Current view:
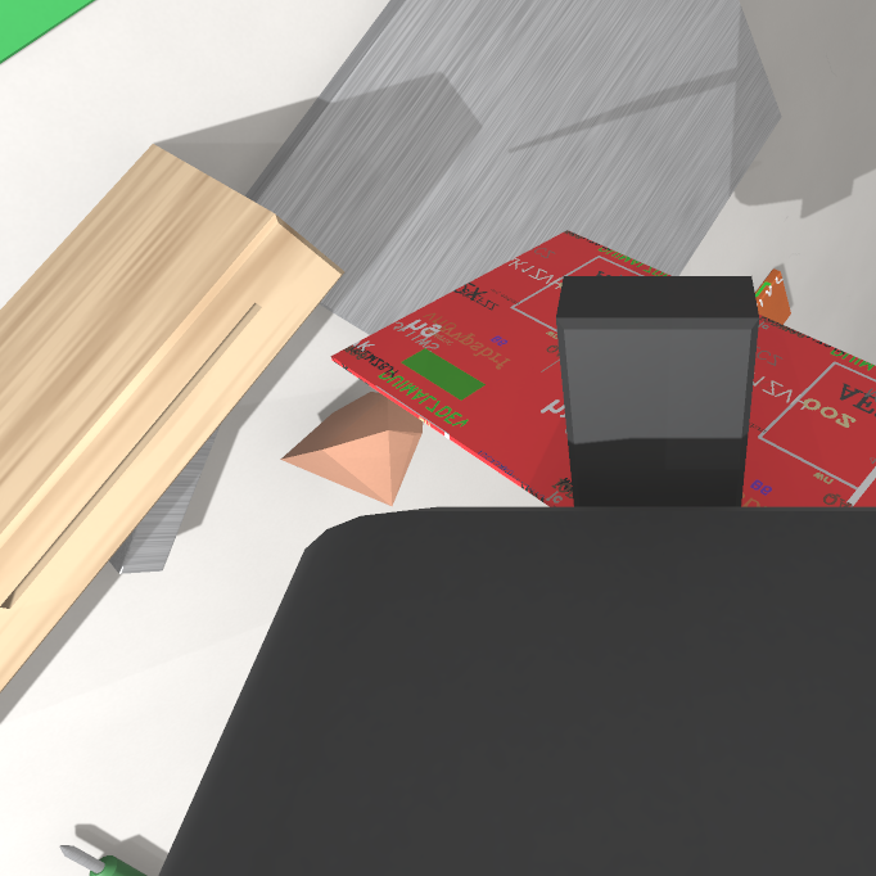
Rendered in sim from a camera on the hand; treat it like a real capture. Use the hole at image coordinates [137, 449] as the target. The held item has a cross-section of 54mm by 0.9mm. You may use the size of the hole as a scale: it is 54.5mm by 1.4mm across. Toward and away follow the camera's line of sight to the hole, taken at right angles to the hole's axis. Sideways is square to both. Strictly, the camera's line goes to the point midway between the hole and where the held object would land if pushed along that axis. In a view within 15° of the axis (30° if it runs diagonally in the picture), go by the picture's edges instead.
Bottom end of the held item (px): (462, 287)
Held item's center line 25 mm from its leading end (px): (564, 341)
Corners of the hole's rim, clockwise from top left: (251, 307), (258, 311), (14, 603), (4, 601)
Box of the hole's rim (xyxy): [4, 307, 258, 603]
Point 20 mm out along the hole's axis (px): (199, 515)
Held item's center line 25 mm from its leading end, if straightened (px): (559, 339)
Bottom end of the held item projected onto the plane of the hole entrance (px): (432, 271)
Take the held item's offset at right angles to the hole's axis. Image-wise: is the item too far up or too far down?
Too far up
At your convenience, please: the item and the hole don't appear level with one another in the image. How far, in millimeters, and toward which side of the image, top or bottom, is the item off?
Toward the top, 51 mm
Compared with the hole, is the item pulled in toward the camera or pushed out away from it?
Pushed out
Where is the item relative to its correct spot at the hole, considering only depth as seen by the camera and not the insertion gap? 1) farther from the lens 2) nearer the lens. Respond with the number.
1
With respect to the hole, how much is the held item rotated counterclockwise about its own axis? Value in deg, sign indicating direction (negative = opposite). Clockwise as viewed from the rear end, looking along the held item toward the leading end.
-31
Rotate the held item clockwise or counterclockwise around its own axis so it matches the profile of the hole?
Counterclockwise
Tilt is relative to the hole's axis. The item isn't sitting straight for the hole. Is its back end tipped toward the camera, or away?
Away
